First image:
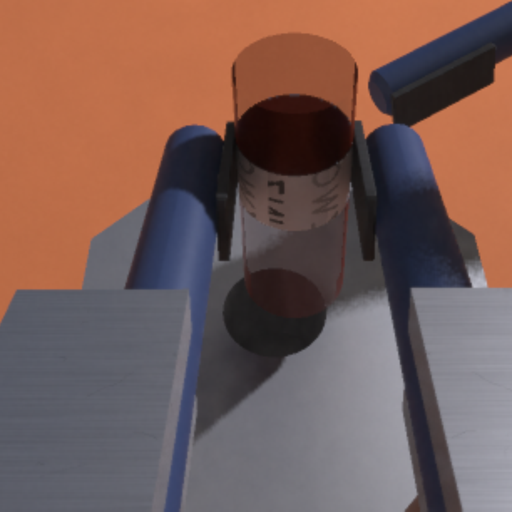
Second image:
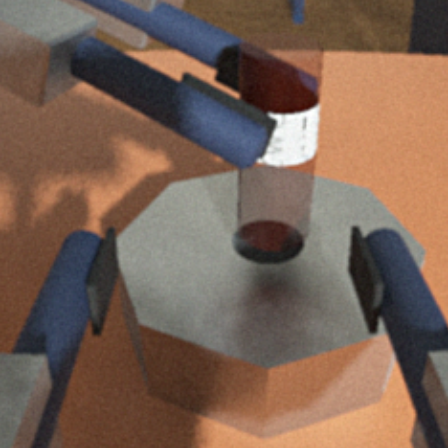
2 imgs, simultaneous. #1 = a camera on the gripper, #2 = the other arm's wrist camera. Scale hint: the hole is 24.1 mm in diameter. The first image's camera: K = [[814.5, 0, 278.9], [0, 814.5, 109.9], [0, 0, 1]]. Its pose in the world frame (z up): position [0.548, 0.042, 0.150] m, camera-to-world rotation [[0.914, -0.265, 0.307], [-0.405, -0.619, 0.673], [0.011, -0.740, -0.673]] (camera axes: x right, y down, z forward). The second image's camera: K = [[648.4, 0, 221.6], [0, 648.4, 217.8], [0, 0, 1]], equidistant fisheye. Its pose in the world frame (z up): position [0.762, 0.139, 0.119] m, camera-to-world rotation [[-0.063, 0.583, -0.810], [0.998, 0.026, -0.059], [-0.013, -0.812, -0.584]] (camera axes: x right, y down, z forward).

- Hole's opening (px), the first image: (274, 310)
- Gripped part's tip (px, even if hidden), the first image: (293, 278)
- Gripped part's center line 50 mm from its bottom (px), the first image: (294, 117)
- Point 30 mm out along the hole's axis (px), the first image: (275, 227)
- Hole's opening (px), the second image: (268, 241)
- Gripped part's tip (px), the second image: (273, 231)
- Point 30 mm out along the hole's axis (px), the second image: (270, 162)
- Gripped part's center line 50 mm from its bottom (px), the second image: (280, 84)
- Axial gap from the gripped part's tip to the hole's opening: 0.0080 m
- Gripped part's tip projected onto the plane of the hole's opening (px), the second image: (272, 251)
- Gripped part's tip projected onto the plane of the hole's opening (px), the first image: (292, 298)
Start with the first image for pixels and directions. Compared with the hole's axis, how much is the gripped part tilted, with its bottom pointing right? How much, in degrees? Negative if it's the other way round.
1
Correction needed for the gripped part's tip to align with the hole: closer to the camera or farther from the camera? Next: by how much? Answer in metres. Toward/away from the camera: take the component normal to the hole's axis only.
Closer, 0.0036 m
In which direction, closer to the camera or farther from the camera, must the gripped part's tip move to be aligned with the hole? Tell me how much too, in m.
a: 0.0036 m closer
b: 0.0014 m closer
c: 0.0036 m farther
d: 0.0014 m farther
a
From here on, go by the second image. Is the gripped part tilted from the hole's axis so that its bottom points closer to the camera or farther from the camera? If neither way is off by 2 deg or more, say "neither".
neither
